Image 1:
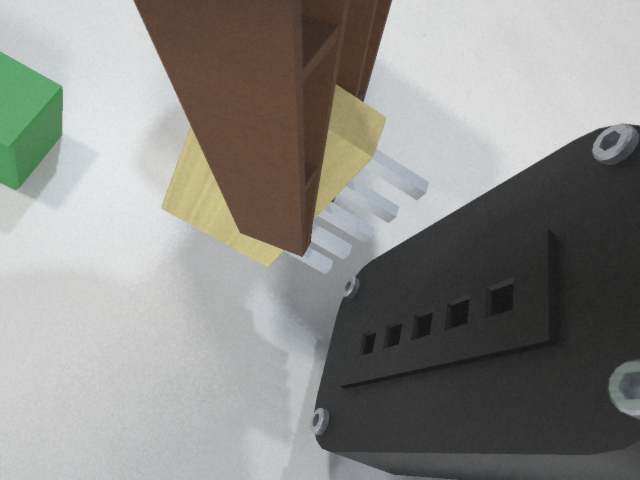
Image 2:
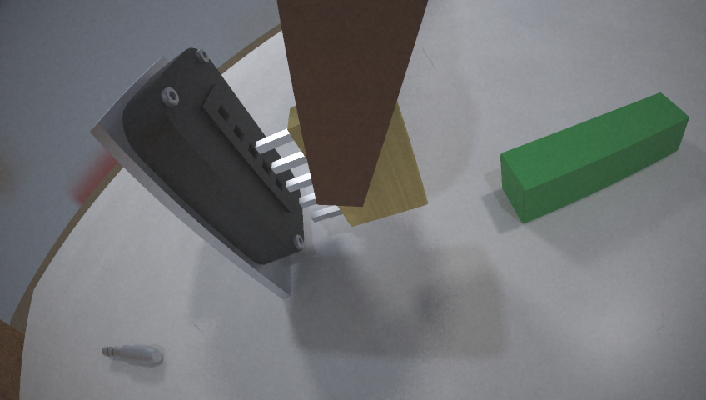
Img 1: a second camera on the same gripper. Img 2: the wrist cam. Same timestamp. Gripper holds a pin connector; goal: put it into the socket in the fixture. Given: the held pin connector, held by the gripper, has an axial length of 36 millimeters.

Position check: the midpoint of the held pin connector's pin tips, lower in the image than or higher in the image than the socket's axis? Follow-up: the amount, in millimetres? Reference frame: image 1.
9.6 mm higher
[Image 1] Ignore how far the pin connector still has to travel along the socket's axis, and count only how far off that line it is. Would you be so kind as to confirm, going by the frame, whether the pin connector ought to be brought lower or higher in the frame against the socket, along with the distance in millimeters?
Lower, 9.6 mm
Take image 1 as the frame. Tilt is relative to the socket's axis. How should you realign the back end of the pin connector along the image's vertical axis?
Tilt it down
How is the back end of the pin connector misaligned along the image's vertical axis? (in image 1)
Tilted up
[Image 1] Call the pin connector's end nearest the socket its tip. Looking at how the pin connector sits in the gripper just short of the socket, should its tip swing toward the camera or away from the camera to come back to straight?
Its tip should swing 5° away from the camera.
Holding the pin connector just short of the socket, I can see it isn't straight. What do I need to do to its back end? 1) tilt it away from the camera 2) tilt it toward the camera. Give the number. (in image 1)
2
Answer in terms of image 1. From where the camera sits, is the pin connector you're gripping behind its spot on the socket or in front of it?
Behind
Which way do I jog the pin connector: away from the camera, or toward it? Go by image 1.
toward
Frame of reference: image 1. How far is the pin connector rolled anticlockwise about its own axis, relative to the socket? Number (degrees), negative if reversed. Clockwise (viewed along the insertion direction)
3
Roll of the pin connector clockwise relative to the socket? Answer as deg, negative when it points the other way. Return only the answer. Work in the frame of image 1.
-3
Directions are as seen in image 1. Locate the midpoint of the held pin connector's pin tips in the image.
(369, 235)
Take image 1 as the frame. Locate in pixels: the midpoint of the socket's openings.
(422, 324)
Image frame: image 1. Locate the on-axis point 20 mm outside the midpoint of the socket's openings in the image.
(315, 273)
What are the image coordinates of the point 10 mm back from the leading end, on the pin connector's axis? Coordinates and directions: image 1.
(323, 208)
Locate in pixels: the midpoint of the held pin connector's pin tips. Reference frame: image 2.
(288, 186)
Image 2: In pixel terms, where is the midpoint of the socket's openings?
(253, 151)
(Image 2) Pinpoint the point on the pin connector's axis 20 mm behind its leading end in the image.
(353, 164)
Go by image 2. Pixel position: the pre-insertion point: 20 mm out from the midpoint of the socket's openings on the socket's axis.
(307, 123)
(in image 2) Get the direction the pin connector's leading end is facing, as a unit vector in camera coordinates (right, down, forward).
[-0.93, 0.29, 0.22]
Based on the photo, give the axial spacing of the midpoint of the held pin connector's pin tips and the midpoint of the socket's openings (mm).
9.2
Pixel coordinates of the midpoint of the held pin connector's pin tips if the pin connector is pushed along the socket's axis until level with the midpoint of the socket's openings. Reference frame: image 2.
(261, 198)
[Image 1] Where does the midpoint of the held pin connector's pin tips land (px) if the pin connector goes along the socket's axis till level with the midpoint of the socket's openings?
(409, 256)
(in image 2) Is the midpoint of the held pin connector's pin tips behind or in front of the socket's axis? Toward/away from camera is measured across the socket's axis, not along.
in front
